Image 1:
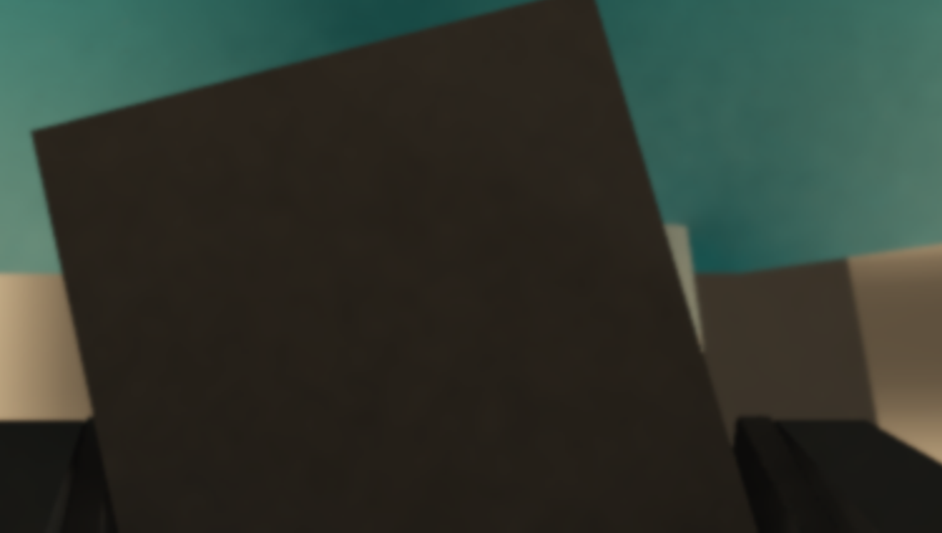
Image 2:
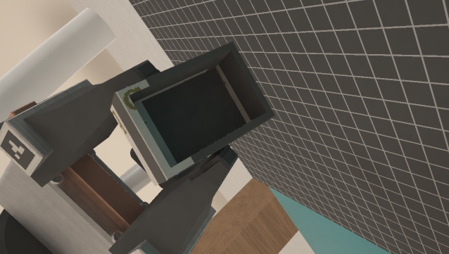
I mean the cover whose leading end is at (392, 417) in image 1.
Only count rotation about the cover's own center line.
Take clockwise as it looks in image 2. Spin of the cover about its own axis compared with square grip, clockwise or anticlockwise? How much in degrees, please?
14° clockwise
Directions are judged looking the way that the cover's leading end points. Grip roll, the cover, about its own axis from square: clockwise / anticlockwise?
Anticlockwise
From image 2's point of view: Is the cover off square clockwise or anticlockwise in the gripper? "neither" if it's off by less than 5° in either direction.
Clockwise
